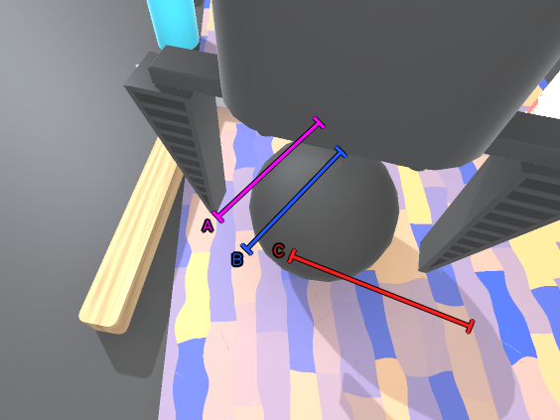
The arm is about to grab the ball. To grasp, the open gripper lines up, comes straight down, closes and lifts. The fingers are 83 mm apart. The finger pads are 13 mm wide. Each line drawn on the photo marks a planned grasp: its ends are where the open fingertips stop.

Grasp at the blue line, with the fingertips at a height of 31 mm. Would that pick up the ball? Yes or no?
Yes
